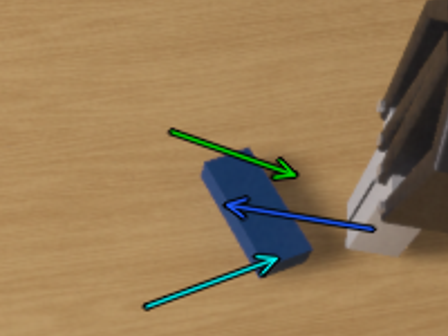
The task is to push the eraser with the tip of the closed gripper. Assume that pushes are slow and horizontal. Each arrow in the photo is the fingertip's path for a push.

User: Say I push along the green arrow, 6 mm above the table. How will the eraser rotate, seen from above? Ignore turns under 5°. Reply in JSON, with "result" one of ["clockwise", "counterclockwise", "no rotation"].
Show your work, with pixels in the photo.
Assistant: The push goes from (171, 131) to (293, 174).
In the photo, it goes mostly right.
The center of mass is at (254, 211).
The push's line passes above the center of mass.
Pushing right, above the center of mass, turns it clockwise.
Answer: {"result": "clockwise"}
